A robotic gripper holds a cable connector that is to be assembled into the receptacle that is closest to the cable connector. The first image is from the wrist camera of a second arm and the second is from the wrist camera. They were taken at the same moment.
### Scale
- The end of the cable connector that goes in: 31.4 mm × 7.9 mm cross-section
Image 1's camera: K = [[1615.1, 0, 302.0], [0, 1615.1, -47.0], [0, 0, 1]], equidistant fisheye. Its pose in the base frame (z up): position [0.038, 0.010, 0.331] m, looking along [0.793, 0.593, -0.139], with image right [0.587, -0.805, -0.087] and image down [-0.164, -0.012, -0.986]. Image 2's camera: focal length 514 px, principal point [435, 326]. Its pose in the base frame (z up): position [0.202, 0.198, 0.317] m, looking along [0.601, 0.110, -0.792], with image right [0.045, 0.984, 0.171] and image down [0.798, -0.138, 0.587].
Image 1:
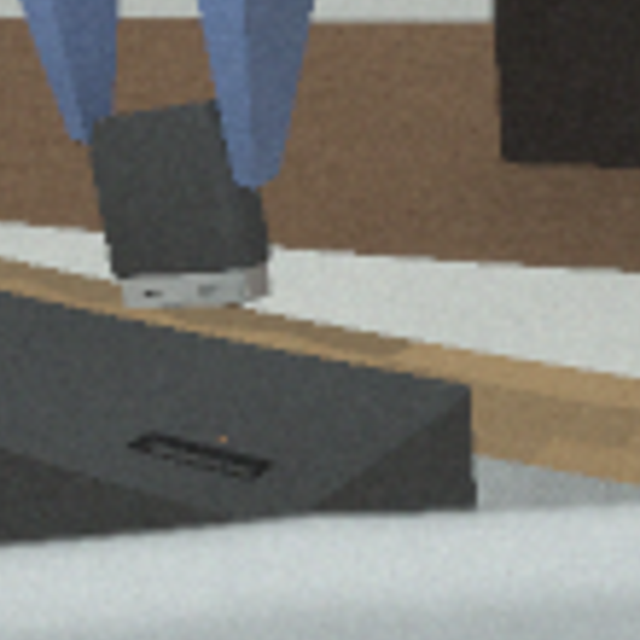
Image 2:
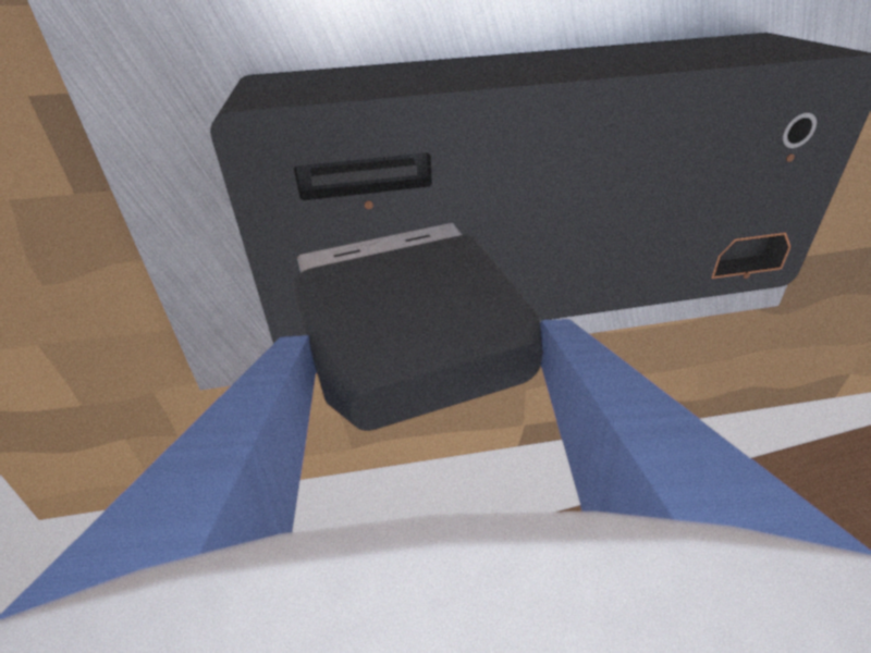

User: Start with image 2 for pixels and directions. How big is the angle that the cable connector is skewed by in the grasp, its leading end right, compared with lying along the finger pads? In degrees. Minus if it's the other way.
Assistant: -18
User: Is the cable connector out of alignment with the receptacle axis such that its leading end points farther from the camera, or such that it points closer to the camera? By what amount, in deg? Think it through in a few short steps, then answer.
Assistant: If it were straight, the cable connector would be seen about 29° from end-on
It's seen about 36° from end-on
Its rear end leans 36 - 29 = 7° farther from the camera, so its leading end points closer to the camera
Final answer: 7° closer
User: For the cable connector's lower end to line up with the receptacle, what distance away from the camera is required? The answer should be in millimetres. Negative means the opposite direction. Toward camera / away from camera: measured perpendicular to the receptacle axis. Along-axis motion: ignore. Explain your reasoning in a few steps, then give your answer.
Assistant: Image 2: leading end at [380, 254], receptacle at [365, 176]
Image 1: leading end at [196, 302], receptacle at [199, 455]
Let g be the gap along the axis, d the offset away from image 2's camera, and s the offset to the right in image 2
s ≈ 0.3 mm
In image 2 it looks 15.0 mm out along the axis: 0.35 g + 0.94 d = 15.0
In image 1 it looks 28.7 mm out along the axis: 0.9 g + 0.33 d + 0.27 s = 28.7
Solving: g = 30.1 mm, d = 4.8 mm
Final answer: -4.8
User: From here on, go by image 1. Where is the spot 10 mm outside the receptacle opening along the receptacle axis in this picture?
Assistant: [193, 408]
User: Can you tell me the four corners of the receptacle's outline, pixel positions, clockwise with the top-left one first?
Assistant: [122, 446], [151, 430], [279, 463], [252, 481]
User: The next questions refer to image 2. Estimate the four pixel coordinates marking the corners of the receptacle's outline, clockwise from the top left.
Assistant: [292, 166], [430, 152], [432, 186], [300, 201]
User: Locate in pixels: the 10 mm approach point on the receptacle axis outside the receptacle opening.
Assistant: [367, 192]
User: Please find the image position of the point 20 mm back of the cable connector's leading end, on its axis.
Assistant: [413, 316]
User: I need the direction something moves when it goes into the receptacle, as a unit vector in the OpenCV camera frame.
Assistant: [-0.17, -0.59, 0.79]
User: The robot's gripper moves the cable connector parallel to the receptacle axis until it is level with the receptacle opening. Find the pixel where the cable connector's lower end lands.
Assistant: [369, 196]
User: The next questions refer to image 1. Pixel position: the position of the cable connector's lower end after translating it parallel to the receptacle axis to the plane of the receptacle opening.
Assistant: [213, 444]
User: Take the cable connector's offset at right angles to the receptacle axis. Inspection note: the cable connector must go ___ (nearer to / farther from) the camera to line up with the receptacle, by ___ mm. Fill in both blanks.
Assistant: Nearer to, 4.0 mm
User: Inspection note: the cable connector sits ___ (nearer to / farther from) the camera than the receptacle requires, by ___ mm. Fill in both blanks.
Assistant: Farther from, 4.0 mm
